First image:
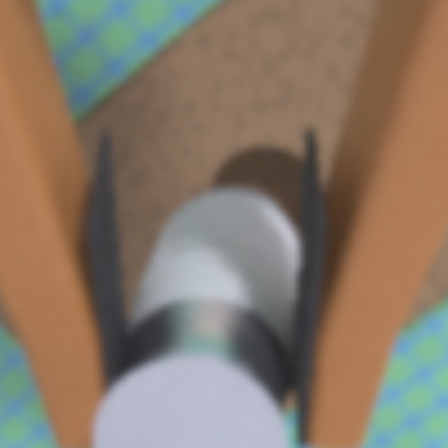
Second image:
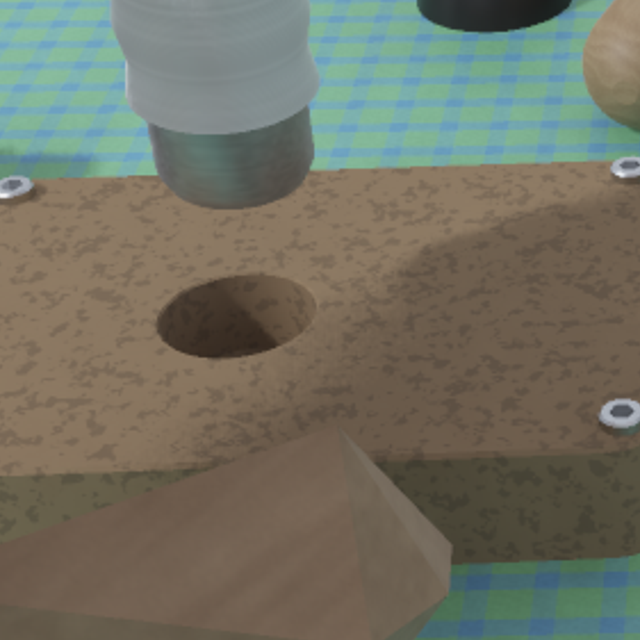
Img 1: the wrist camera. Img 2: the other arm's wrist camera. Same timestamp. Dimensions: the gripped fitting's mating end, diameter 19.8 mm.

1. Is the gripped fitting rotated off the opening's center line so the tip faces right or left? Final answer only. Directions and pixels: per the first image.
Right
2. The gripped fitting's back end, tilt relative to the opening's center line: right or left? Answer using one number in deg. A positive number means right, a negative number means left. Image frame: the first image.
-4
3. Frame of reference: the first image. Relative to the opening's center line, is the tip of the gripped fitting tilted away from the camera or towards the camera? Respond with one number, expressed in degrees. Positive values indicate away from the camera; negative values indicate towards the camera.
1
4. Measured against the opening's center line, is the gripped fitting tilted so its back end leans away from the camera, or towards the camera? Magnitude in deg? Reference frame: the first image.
1° towards
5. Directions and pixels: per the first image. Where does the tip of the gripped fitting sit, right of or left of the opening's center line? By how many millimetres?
6.2 mm left
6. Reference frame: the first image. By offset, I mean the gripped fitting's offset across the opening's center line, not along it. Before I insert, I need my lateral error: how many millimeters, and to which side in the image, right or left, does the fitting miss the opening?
6.2 mm, left
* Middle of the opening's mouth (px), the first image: (264, 198)
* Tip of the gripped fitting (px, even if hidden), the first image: (233, 237)
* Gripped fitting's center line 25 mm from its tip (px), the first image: (222, 287)
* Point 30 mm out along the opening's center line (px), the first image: (270, 247)
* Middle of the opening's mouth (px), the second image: (237, 313)
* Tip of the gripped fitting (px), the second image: (237, 171)
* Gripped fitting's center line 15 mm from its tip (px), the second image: (220, 66)
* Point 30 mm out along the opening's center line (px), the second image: (193, 114)
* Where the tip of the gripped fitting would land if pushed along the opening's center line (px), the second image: (270, 327)
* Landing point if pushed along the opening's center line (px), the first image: (232, 200)
